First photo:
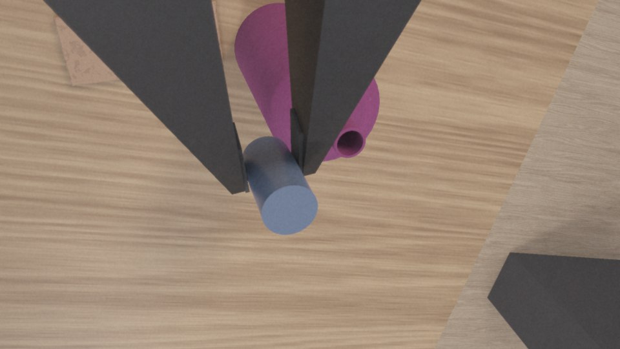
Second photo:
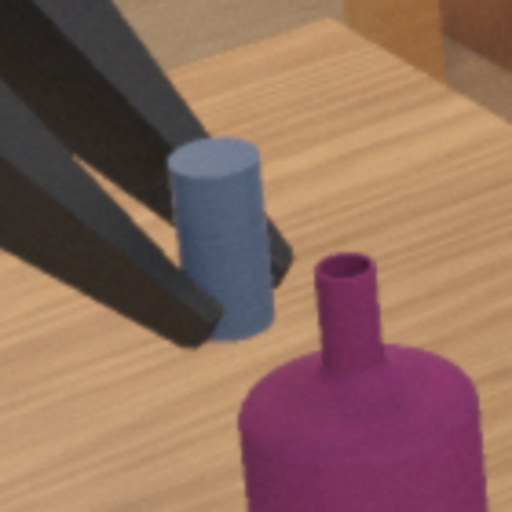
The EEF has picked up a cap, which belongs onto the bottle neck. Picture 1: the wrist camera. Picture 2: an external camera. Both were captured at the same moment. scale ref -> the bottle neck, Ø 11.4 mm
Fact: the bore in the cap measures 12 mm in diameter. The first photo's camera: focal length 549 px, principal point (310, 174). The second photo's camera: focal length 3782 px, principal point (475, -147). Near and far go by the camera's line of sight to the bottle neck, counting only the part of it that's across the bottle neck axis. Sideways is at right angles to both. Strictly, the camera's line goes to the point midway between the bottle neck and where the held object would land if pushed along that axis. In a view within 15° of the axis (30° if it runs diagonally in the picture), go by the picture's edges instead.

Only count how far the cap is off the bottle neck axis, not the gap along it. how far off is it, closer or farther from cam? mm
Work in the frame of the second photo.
closer, 20.4 mm

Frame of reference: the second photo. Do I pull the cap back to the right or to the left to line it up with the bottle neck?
right

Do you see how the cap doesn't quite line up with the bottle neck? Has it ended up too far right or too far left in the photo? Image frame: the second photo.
It's ended up too far left.

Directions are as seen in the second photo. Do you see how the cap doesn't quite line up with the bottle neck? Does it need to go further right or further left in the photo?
It needs to go further right.
